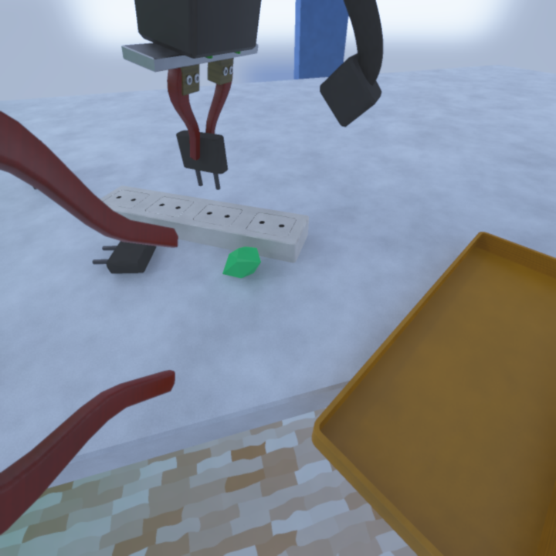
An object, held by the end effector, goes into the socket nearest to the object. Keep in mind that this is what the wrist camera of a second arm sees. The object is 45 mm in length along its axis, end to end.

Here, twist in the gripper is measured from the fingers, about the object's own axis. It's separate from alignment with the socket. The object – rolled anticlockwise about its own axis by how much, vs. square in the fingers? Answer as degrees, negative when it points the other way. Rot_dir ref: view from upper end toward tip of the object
0

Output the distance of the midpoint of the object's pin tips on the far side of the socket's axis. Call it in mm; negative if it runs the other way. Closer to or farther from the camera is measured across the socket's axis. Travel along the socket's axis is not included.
8

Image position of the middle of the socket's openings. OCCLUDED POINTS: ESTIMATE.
(218, 214)

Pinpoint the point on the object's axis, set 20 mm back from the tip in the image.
(205, 165)

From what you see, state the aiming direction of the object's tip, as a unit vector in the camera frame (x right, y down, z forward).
[0.01, 0.72, 0.69]

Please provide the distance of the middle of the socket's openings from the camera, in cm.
27.6 cm

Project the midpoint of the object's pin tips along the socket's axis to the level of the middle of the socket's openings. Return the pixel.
(214, 211)
